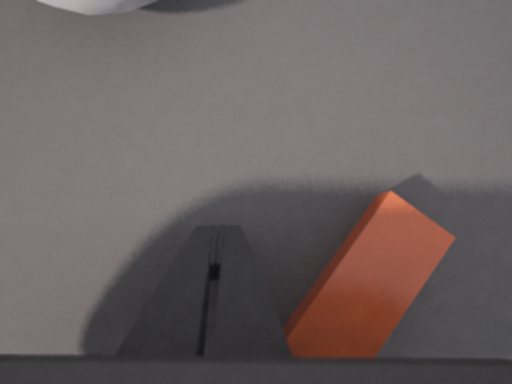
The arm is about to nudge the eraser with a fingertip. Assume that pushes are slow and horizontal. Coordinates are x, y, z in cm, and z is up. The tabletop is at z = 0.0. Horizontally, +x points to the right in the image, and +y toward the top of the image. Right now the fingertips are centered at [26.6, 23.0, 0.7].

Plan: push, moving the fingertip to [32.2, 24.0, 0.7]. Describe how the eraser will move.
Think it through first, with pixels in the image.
The push goes from [219, 232] to [401, 199].
In the image, it goes mostly right.
The center of mass is at [361, 291].
The push's line passes above the center of mass.
Pushing right, above the center of mass, turns it clockwise.
Answer: It slides, and turns clockwise by about 30° (seen from above).

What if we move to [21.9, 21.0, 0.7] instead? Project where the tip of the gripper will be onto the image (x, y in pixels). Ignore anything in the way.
[58, 300]
